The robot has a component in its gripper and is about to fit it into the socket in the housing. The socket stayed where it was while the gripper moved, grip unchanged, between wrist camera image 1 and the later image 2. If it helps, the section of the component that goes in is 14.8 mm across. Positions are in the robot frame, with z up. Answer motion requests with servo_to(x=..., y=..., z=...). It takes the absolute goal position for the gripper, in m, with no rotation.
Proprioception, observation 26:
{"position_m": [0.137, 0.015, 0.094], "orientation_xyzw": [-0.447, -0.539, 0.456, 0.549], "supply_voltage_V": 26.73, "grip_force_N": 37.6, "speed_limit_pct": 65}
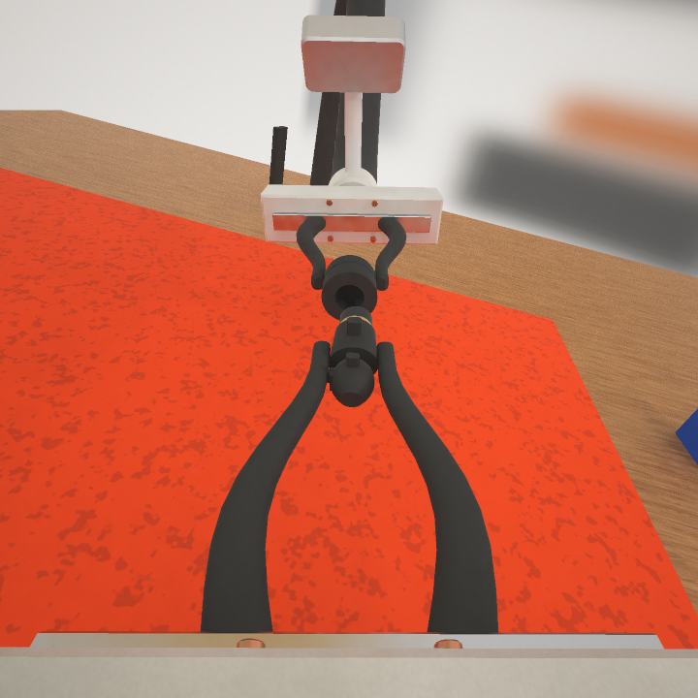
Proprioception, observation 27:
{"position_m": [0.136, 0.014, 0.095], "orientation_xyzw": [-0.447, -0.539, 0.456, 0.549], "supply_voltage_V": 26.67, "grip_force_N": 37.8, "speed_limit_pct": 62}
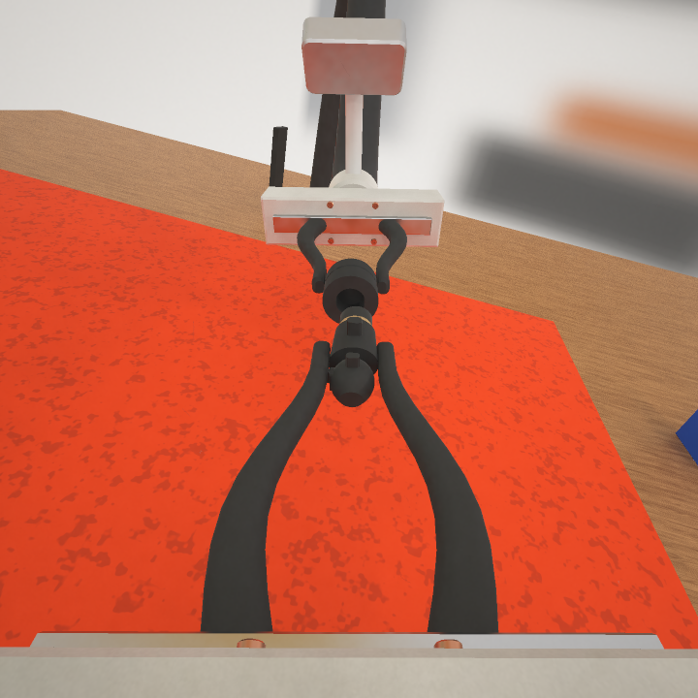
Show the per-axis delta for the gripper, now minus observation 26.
[-0.001, -0.001, 0.001]
